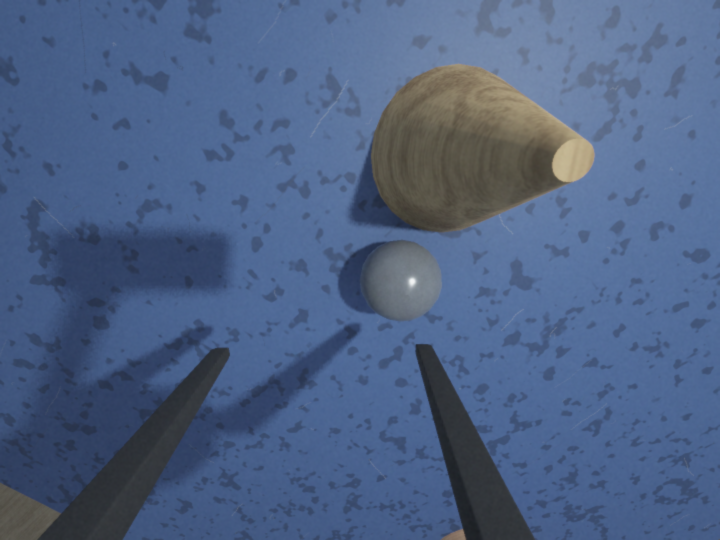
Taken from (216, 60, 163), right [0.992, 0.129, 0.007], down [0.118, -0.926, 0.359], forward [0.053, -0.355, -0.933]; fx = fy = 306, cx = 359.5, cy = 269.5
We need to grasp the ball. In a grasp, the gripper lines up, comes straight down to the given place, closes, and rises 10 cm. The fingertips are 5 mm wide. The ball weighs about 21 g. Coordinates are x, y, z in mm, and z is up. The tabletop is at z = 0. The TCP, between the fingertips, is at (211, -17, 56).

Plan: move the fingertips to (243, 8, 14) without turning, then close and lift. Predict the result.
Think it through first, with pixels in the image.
Open fingertips: (322, 267) and (470, 265)
Their height above the table: 14 mm
Way in: clear.
The fingers overlap it by 27 mm from their tips.
Width at the pads: 39 mm
Once gripped, the pads press on it about 10° from head-on.
Weight: about 21 g
Center of mass: (400, 280), 5 mm horizontally from the middle of where it's gripped
The pads can hold that.
Answer: It's held firmly, and lifts cleanly.

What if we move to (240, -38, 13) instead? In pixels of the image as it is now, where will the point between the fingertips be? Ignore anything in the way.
(377, 339)

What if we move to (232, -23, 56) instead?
(369, 367)
